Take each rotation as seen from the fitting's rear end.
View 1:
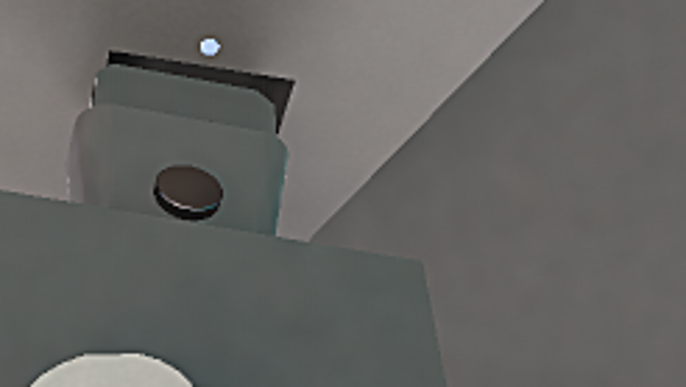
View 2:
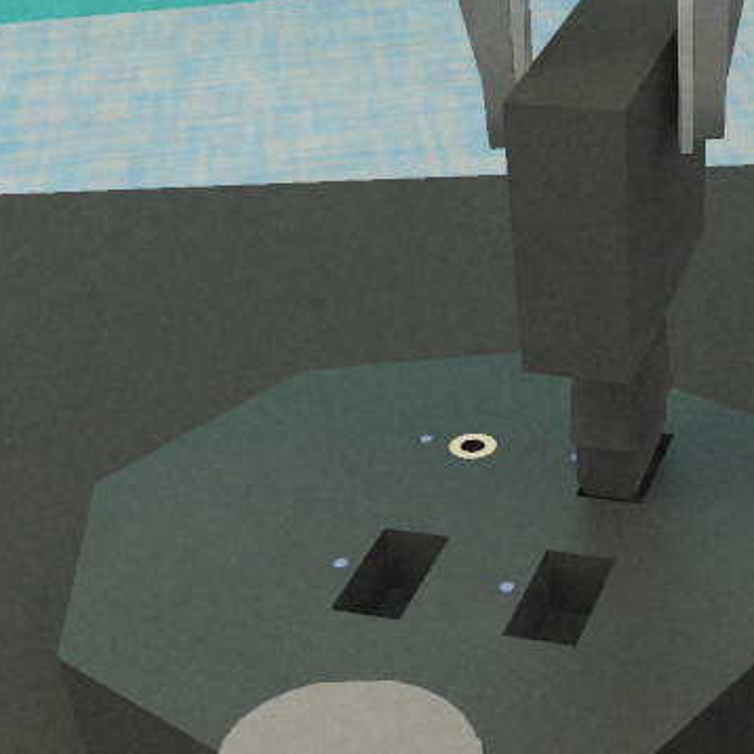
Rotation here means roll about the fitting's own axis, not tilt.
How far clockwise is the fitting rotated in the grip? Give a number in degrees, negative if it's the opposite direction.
15

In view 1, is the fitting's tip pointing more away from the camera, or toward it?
away

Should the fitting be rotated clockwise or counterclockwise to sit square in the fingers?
counterclockwise
